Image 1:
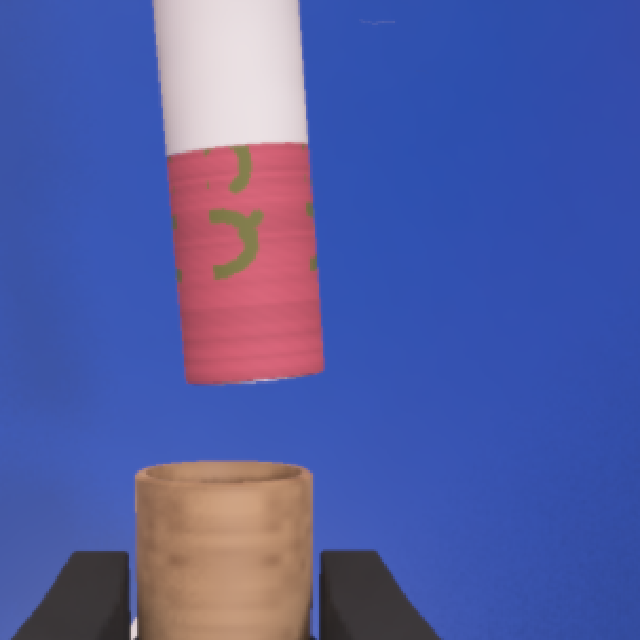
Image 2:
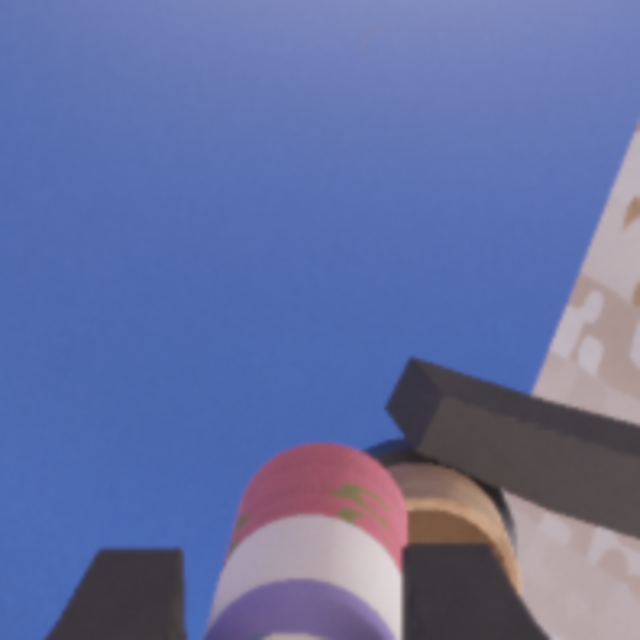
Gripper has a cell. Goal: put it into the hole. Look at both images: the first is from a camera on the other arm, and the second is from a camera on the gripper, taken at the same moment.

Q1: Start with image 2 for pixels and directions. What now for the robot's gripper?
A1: Tilt the cell's rear end 3° right and 4° up in the image, pivoting on its leading end. Shift the cell 11.8 mm right and 10.1 mm down in the image. Then guide it straight in.
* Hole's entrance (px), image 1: (223, 471)
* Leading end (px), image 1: (255, 378)
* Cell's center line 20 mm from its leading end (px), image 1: (242, 223)
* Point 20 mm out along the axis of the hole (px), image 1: (223, 307)
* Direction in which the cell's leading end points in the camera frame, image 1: [0.09, 0.98, 0.16]
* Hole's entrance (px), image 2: (425, 592)
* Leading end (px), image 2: (322, 524)
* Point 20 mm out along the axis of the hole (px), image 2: (435, 639)
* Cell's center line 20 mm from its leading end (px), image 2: (314, 579)
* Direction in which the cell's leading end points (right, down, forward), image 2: [0.09, -0.24, 0.97]
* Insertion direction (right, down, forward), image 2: [0.03, -0.18, 0.98]
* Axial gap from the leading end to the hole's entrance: 10.3 mm
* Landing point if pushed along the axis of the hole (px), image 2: (321, 504)
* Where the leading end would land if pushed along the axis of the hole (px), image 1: (255, 456)
